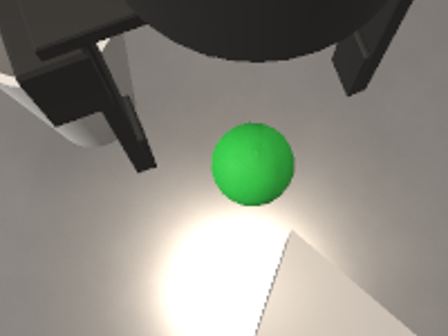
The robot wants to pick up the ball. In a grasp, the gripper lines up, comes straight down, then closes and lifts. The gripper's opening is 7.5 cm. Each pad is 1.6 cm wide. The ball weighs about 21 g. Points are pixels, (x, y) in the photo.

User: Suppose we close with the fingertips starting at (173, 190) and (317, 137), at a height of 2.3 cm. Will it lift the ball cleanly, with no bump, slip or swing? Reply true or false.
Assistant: true
